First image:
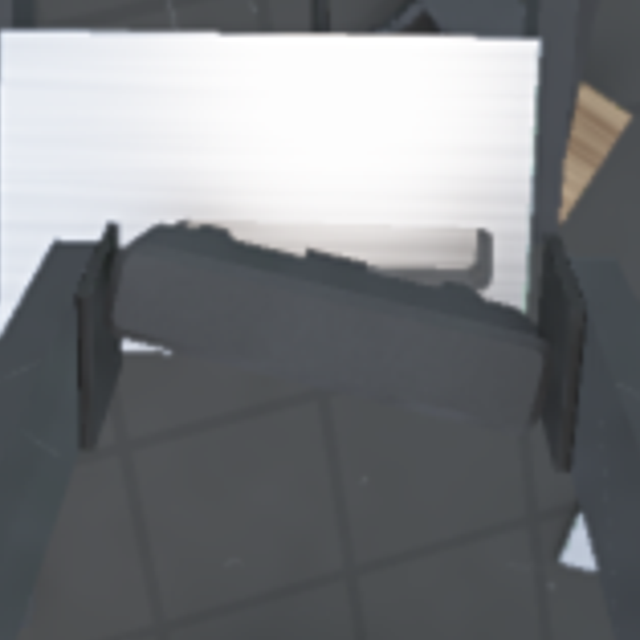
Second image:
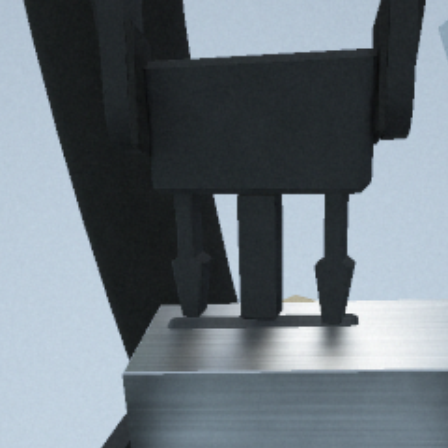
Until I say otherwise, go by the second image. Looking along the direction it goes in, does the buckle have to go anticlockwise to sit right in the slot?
Yes

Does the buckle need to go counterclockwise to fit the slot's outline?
Yes

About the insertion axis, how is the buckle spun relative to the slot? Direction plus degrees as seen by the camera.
CW 12°

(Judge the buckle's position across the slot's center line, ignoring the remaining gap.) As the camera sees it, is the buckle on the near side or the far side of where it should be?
the far side

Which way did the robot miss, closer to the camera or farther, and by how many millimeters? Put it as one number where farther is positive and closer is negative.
+2.5 mm

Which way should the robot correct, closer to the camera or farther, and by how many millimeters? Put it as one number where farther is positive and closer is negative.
-2.5 mm

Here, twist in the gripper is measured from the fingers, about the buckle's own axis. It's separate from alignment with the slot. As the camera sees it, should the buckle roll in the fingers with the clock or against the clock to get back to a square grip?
against the clock
